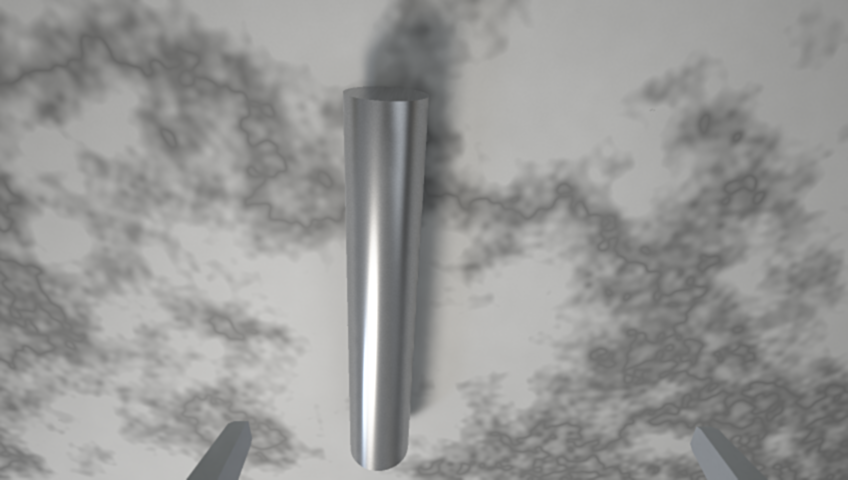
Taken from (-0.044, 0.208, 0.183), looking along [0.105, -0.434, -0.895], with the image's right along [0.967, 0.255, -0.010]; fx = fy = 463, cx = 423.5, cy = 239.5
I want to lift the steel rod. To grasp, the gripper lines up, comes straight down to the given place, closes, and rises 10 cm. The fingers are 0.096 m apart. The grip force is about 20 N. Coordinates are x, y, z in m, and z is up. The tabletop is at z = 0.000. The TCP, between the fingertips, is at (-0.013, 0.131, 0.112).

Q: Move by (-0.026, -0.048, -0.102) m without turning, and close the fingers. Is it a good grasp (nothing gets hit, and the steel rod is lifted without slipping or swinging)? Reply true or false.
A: true
